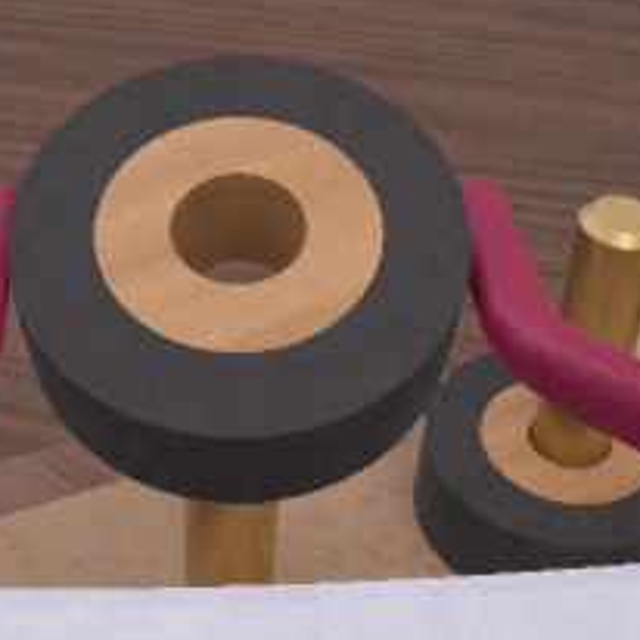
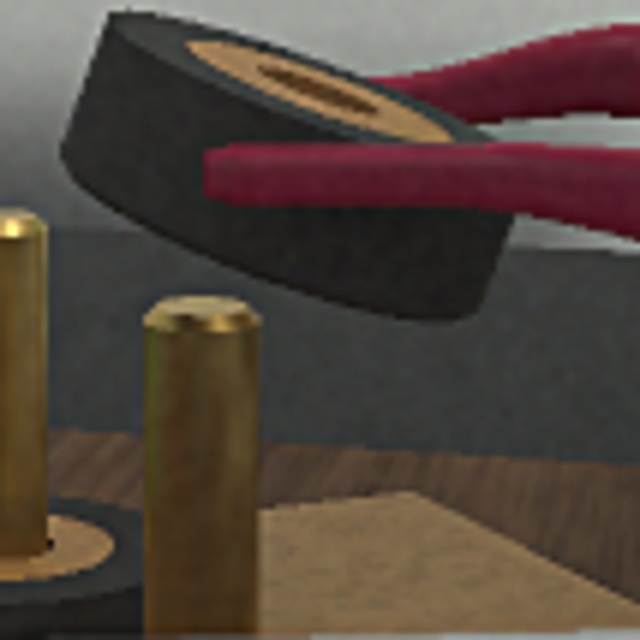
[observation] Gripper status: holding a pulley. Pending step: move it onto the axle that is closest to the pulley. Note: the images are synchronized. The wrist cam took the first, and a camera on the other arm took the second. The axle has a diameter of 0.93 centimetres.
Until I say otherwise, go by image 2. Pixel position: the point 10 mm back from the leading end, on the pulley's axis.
[309, 116]
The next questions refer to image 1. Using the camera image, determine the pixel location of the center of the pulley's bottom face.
[239, 312]
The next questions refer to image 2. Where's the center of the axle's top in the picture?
[201, 306]
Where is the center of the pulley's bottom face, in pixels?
[265, 233]
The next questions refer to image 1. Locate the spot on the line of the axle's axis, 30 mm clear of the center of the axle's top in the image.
[246, 22]
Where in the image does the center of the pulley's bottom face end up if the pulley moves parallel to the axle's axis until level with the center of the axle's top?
[238, 366]
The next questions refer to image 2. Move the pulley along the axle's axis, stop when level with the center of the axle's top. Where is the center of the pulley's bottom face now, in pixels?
[265, 306]
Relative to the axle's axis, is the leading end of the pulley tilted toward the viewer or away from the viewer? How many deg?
away, 1.9 degrees
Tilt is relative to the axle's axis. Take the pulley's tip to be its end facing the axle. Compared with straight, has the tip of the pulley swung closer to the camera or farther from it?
farther
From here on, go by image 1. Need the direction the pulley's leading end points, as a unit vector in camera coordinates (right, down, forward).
[0.05, 0.57, 0.82]
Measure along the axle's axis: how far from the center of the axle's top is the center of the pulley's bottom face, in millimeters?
5.9 mm
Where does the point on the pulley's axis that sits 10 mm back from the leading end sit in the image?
[238, 244]
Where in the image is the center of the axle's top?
[237, 329]
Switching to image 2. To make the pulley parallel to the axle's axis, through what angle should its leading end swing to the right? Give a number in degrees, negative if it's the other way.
19.9
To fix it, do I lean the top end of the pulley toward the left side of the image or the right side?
Left side
